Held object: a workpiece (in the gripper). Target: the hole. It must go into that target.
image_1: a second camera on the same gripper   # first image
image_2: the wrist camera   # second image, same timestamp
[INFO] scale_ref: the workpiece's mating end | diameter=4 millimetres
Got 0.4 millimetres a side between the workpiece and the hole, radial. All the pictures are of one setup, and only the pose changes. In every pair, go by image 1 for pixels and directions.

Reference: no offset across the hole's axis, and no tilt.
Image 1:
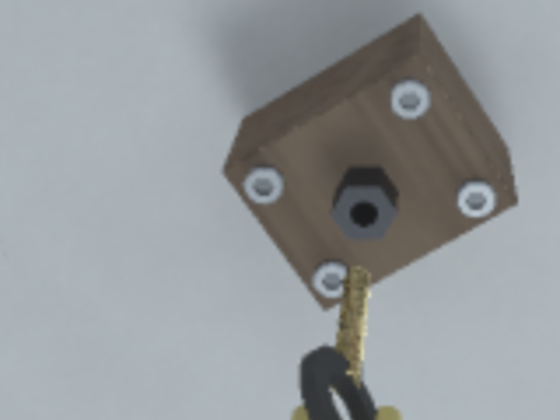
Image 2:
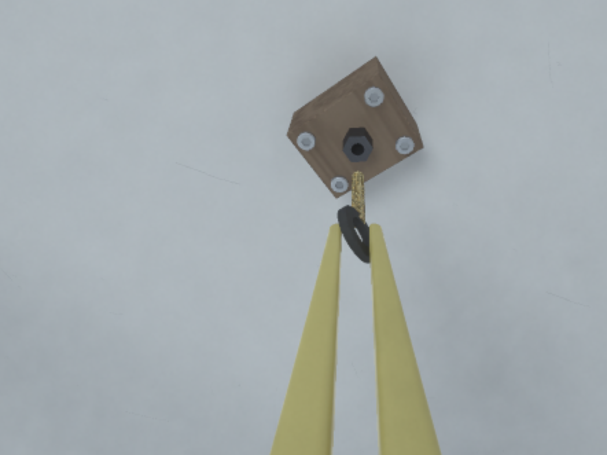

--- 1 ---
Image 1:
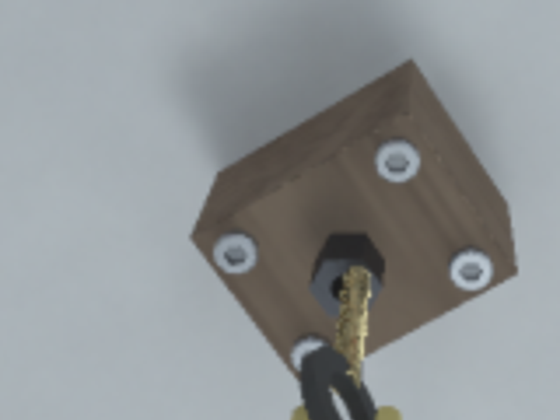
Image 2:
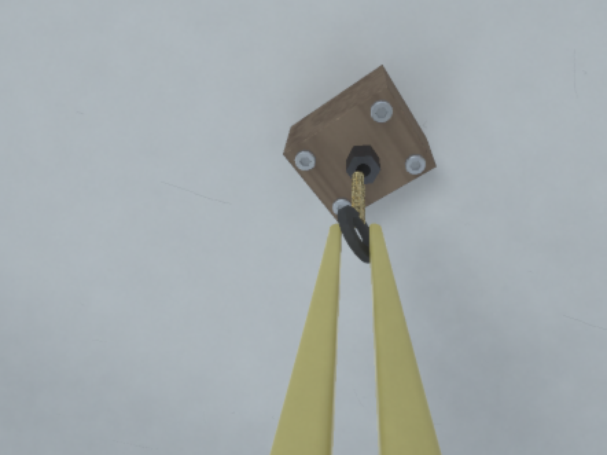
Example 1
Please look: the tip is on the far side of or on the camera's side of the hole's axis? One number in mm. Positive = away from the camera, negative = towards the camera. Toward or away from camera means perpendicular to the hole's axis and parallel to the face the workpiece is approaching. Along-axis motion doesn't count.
-2
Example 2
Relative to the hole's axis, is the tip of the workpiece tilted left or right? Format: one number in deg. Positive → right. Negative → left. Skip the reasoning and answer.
-0.6
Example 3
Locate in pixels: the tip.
[357, 277]

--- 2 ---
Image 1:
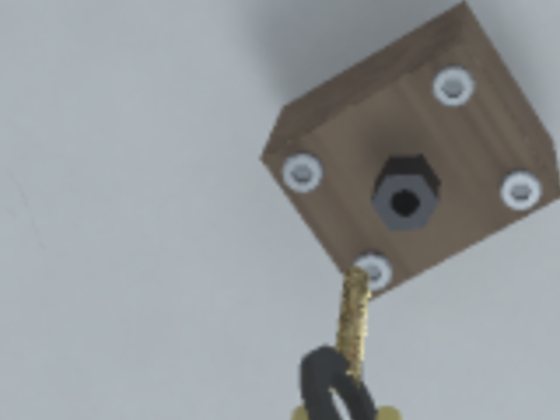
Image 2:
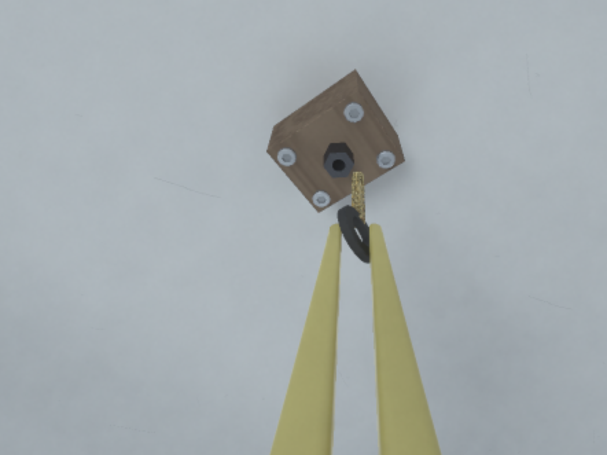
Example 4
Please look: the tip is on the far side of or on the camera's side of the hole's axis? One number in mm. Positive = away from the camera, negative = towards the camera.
5
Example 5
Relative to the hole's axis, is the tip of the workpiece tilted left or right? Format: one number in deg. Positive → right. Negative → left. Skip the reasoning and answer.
-2.2
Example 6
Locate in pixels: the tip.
[357, 277]

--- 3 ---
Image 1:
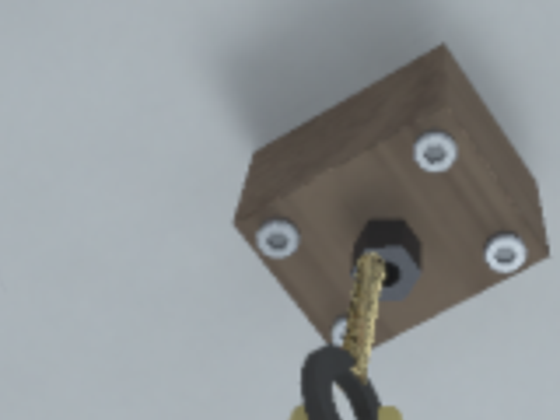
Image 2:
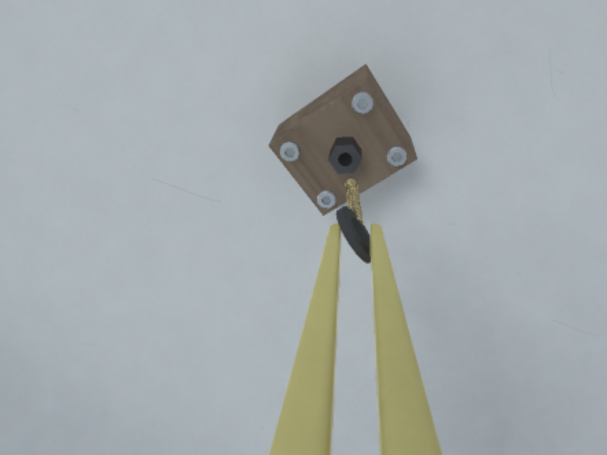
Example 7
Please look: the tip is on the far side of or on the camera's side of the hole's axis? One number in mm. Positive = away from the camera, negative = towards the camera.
-6
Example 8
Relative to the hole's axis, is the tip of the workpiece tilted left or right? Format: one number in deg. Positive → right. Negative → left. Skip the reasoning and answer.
3.1
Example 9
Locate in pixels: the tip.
[371, 263]
